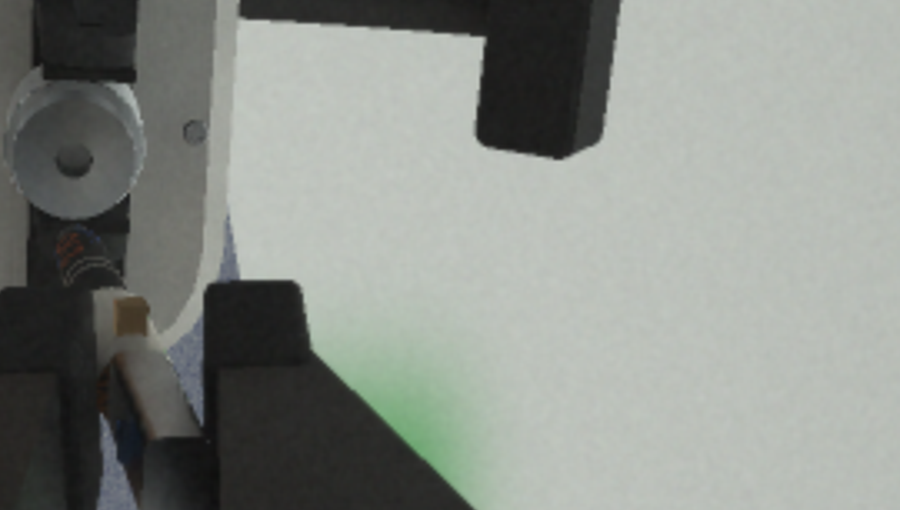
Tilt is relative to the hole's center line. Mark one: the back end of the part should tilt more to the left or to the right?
left
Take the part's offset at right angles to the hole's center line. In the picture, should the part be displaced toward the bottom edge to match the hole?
No
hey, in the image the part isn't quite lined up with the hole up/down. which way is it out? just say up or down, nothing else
down
